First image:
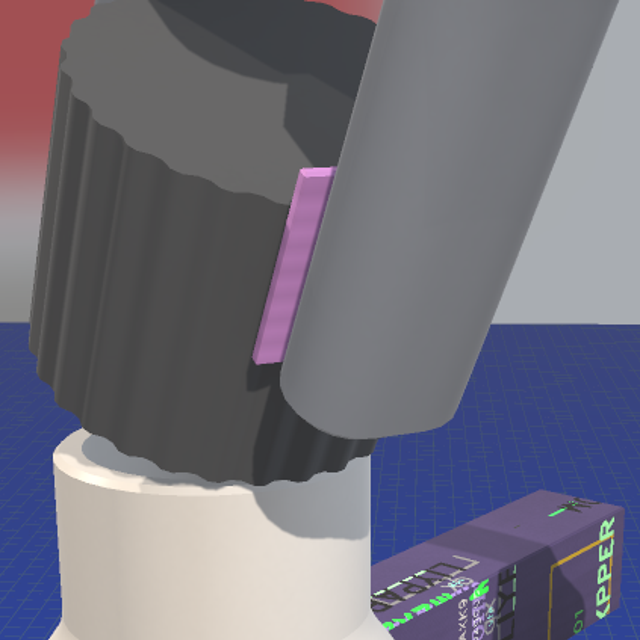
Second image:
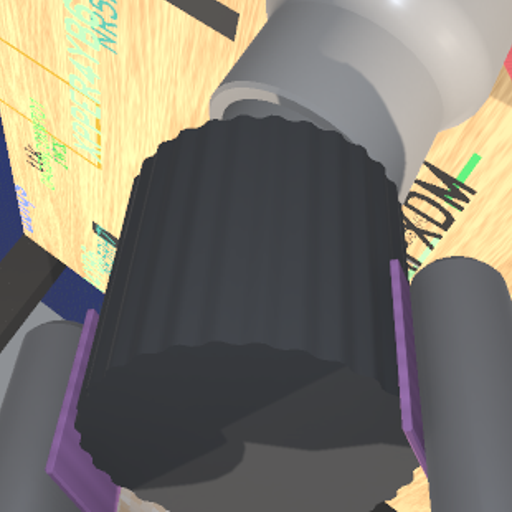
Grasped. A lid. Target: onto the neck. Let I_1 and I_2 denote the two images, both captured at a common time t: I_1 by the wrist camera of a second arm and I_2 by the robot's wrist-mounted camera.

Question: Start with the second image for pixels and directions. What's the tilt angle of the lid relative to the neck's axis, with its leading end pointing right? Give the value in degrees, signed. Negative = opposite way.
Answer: -22

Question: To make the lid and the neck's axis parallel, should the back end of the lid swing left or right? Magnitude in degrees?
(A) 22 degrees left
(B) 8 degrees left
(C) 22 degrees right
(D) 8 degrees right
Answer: A

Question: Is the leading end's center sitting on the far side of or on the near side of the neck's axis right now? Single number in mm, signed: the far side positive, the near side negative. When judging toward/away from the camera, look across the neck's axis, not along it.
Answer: -1

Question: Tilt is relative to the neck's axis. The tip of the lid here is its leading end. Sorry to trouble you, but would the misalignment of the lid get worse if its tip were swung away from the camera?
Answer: Yes
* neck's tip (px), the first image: (211, 441)
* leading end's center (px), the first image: (220, 351)
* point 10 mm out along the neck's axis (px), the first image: (209, 346)
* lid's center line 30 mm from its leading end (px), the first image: (282, 85)
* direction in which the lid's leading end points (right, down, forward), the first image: [-0.20, 0.73, 0.65]
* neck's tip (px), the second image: (296, 163)
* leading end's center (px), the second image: (265, 213)
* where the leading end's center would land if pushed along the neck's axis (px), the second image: (298, 160)
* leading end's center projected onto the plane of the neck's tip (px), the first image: (222, 442)
